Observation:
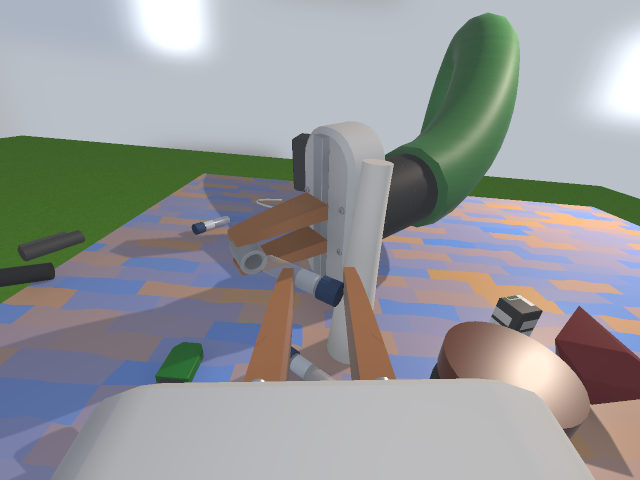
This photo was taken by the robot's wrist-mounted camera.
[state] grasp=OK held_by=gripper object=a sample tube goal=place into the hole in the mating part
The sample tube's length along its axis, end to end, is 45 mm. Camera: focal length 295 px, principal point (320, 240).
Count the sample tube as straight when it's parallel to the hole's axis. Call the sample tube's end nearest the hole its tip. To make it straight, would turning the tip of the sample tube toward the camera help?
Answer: No
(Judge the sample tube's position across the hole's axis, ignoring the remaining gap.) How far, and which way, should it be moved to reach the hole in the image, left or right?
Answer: 5.7 mm left
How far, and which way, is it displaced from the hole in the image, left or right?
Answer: 5.7 mm right
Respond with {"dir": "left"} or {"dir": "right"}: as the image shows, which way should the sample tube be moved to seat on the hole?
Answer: {"dir": "left"}
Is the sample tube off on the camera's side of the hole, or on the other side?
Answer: the camera's side
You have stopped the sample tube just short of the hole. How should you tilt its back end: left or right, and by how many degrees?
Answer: Left, 27°
